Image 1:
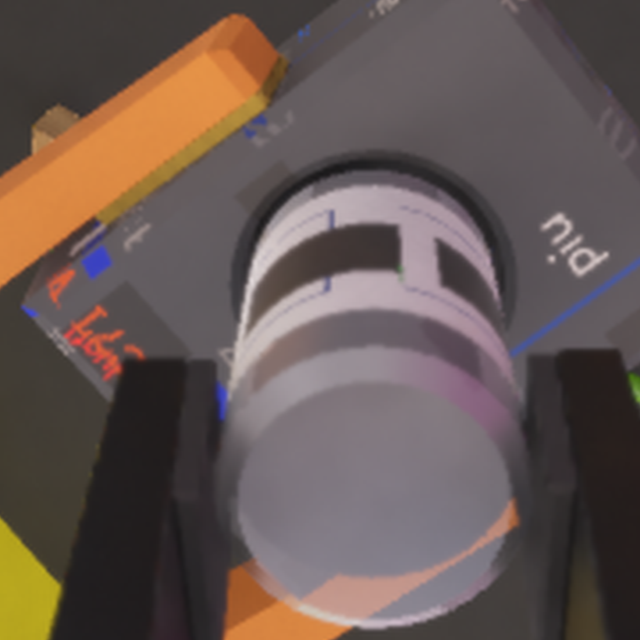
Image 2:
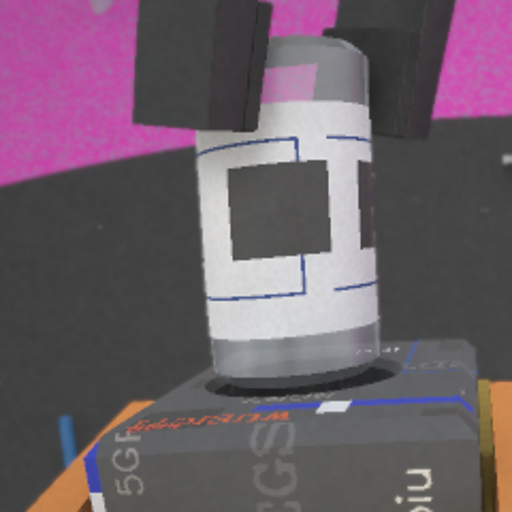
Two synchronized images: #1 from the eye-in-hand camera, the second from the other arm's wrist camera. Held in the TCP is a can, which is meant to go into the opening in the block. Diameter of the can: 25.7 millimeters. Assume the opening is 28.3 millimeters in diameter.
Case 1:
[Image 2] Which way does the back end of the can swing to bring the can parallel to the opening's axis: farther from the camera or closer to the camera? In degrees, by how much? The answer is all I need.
0 degrees

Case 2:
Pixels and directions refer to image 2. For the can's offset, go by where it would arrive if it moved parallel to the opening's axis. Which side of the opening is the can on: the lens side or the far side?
the far side

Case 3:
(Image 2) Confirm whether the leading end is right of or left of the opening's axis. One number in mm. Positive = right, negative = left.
-0.9

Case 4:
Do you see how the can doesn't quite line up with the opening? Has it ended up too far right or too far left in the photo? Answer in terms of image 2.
It's ended up too far left.
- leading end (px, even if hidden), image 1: [371, 279]
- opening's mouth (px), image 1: [374, 288]
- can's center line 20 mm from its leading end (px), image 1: [372, 355]
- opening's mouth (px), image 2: [304, 374]
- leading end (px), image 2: [298, 372]
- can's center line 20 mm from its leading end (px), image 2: [288, 243]
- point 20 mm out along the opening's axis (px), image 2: [294, 244]
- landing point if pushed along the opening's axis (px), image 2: [298, 374]
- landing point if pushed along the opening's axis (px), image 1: [371, 278]

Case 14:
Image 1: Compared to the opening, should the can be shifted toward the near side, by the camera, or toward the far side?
Toward the far side, 1.1 mm.

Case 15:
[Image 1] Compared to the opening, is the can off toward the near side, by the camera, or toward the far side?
Toward the near side, 1.1 mm.
